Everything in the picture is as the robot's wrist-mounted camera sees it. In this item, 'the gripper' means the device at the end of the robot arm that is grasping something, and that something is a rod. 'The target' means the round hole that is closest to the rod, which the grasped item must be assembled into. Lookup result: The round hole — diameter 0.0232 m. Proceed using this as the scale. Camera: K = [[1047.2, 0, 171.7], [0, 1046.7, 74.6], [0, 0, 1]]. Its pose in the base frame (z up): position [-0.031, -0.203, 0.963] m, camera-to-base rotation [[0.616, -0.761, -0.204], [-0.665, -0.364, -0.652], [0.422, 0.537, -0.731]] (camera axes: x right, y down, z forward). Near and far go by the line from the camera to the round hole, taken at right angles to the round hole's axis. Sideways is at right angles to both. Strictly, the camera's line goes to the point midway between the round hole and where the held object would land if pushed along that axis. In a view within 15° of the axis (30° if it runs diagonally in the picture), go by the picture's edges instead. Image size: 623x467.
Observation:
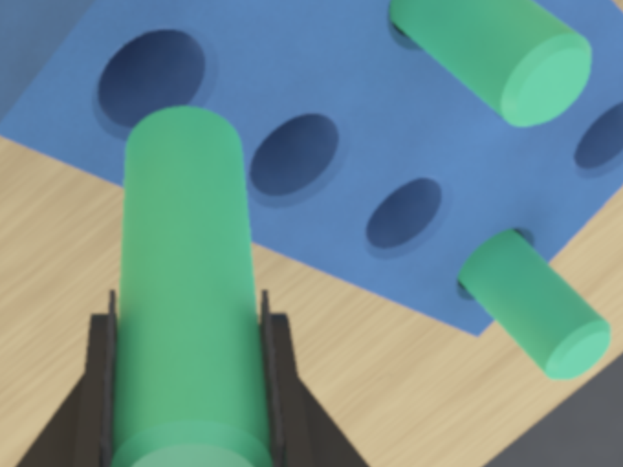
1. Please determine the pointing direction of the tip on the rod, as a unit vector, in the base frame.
[0.27, -0.32, -0.91]

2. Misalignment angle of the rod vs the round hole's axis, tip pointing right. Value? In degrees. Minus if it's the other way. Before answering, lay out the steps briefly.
Tip at (183, 146)
50 mm back along its center line: (189, 363)
If it were straight, that would be at (327, 342)
The difference has a component of 121.9 px left
At about 6.8 px/mm, that's 121.9 / 6.8 = 17.9 mm
Its tail end leans asin(17.9 / 50) = 21° that way, so its tip points right
Answer: 21

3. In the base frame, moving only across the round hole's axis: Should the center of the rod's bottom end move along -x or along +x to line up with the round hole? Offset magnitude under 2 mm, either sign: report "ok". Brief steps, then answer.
Move right ≈ 2.8 mm, along [0.94, -0.33, 0.00]
Move farther from the camera ≈ -1.0 mm, along [-0.33, -0.94, 0.00]
x: 2.8 × 0.94 + -1.0 × -0.33 = 3.0 mm
Answer: +x

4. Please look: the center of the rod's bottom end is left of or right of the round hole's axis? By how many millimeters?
Left, 2.8 mm

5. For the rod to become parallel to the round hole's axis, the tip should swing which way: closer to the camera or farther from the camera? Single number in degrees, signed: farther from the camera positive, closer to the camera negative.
-13

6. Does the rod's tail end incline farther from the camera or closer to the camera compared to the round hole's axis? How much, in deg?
Closer, 13°

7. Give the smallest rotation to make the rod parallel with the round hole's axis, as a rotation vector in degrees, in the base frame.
[19, 16, 0]

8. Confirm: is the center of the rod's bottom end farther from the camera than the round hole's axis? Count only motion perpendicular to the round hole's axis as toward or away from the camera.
Yes

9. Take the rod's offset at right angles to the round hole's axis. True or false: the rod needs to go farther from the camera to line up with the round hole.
False

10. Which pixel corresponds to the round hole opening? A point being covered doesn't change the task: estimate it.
(156, 85)

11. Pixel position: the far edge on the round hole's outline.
(181, 119)

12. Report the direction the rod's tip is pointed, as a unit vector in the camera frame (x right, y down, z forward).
[-0.01, -0.58, 0.82]

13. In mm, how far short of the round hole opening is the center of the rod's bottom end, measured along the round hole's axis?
16.4 mm

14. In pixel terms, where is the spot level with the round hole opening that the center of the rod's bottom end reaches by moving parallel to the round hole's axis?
(147, 96)
